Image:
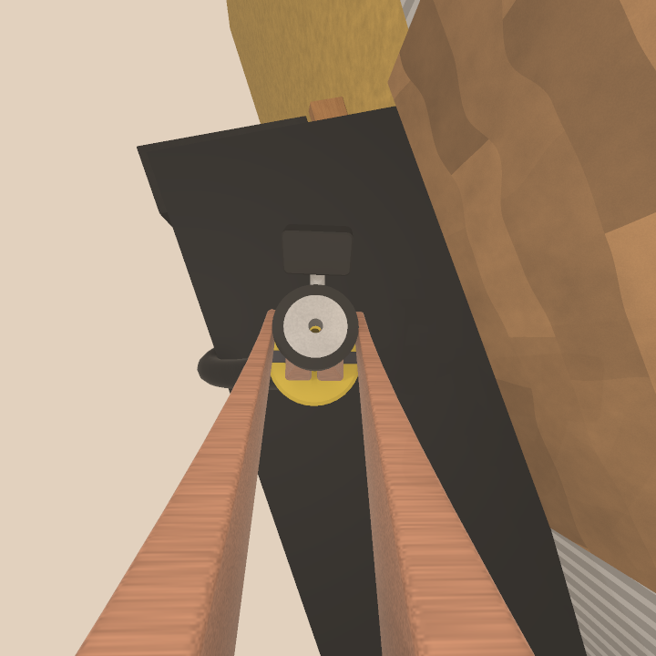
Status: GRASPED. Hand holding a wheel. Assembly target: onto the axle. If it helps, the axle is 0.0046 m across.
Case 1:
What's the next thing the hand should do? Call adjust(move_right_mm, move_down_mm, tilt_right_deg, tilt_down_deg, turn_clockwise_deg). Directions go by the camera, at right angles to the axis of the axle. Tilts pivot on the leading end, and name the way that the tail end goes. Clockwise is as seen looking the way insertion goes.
adjust(-0.2, -0.3, 0, 0, 0)

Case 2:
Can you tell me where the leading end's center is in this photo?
(315, 332)

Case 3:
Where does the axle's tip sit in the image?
(314, 333)

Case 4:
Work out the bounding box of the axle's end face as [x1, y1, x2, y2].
[309, 328, 320, 338]

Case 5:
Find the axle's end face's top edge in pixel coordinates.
(315, 328)

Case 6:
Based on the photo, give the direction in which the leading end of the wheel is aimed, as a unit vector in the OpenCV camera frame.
[-0.05, 0.19, 0.98]

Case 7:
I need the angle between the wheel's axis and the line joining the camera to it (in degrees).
10°

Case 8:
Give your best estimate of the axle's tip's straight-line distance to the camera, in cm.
13.0 cm

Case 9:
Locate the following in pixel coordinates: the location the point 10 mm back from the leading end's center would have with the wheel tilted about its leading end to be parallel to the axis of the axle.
(315, 327)

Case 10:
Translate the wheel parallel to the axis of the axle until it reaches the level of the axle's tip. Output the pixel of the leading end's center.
(315, 334)

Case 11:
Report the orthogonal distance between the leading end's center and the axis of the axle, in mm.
0 mm
